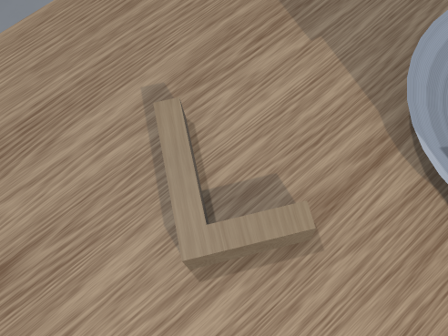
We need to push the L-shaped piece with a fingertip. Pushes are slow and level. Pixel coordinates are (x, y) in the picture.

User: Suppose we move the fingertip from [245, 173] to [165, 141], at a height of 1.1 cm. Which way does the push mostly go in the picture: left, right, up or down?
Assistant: left

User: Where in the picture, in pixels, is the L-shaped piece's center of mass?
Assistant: [210, 198]

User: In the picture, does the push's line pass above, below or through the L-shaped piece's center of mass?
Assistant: Above it

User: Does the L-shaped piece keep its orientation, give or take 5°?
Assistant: No
